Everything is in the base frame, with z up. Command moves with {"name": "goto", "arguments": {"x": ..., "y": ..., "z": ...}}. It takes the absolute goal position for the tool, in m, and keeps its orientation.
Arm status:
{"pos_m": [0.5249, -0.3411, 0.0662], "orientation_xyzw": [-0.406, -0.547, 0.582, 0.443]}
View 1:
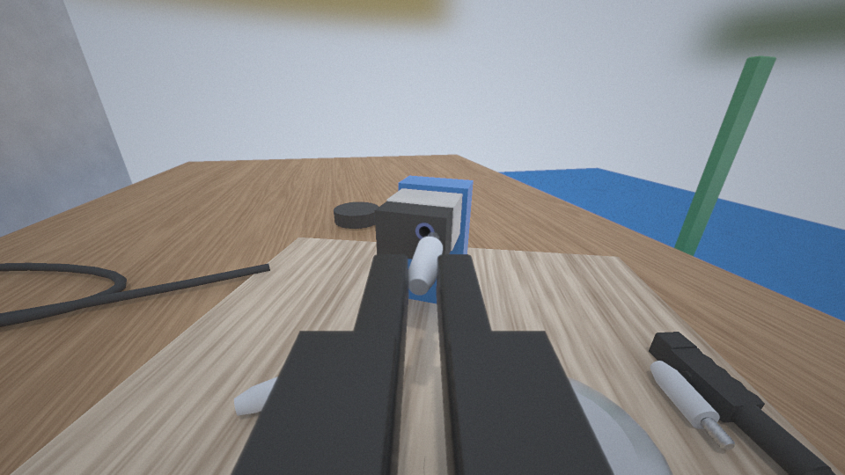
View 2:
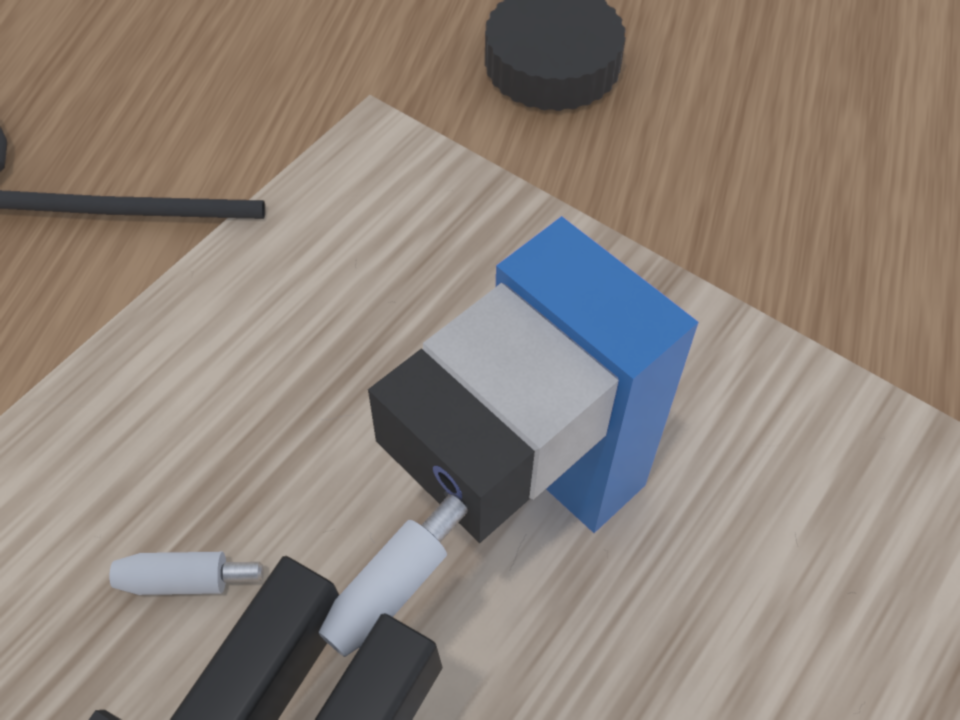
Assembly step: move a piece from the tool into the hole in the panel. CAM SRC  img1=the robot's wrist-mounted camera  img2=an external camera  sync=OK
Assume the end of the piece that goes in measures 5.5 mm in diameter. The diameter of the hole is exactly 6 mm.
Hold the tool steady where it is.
{"name": "goto", "arguments": {"x": 0.5249, "y": -0.3411, "z": 0.0662}}
